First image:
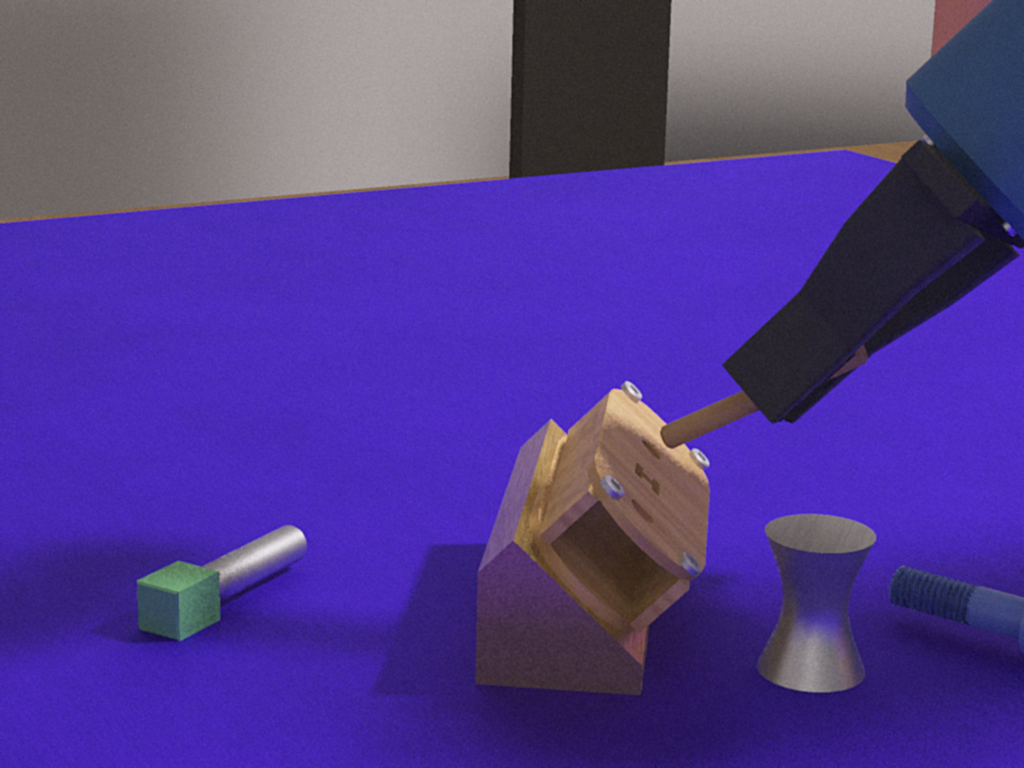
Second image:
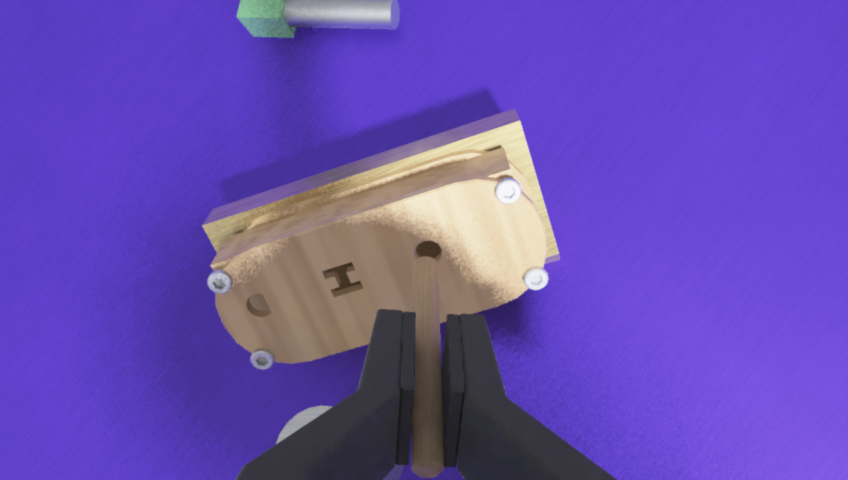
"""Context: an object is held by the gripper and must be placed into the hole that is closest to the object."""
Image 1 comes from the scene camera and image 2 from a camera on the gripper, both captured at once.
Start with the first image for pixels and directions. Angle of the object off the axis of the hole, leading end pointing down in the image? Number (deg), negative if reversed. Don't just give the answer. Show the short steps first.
Leading end at (664, 439)
50 mm back along its center line: (853, 354)
If it were straight, that would be at (817, 299)
The difference has a component of 64.8 px down in the image
At about 4.28 px/mm, that's 64.8 / 4.28 = 15.1 mm
Its rear end leans asin(15.1 / 50) = 18° that way, so its leading end points up in the image
Answer: -18

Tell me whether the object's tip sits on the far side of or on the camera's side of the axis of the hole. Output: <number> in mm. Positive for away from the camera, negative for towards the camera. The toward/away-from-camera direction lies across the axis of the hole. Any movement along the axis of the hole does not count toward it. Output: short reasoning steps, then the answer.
The first image: leading end at (664, 439), hole at (652, 448)
The second image: leading end at (425, 262), hole at (428, 253)
Let g be the gap along the axis, d the offset away from the first image's camera, and s the offset downward in the first image
s ≈ 0.2 mm
In the first image it looks 3.8 mm out along the axis: 0.97 g + 0.25 d = 3.8
In the second image it looks -0.9 mm across the axis (right is positive): 0.99 d + 0.12 s = -0.9
Solving: g = 4.2 mm, d = -0.9 mm
Answer: -0.9
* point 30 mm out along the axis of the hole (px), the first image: (742, 366)
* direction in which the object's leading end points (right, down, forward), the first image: [-0.86, 0.40, 0.32]
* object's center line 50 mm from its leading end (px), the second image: (427, 458)
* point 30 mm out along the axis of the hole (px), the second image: (429, 322)
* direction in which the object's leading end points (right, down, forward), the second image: [-0.01, -0.70, 0.71]
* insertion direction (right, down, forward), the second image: [0.00, -0.45, 0.89]
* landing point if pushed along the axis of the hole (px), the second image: (425, 254)
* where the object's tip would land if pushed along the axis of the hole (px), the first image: (652, 450)

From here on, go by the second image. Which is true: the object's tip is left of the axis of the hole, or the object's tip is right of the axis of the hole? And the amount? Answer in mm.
left, 0.9 mm
